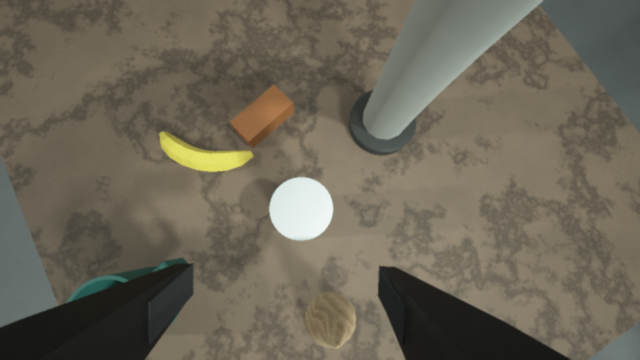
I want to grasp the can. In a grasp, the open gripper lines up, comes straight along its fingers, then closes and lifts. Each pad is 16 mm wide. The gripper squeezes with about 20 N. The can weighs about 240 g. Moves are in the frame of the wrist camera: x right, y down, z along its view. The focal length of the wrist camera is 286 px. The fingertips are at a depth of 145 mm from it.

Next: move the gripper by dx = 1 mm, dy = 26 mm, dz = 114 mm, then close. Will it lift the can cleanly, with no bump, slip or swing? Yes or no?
No

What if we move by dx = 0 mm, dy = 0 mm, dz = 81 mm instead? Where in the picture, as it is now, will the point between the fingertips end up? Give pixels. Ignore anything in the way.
[299, 243]

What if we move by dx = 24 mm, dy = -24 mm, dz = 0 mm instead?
[334, 233]

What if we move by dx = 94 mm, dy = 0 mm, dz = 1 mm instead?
[472, 279]

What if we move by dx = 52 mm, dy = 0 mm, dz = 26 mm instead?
[378, 264]

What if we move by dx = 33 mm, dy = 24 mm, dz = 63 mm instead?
[342, 282]

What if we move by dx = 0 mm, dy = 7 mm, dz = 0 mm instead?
[287, 293]

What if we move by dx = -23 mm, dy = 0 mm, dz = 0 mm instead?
[242, 279]

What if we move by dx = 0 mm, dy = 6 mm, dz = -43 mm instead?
[273, 340]
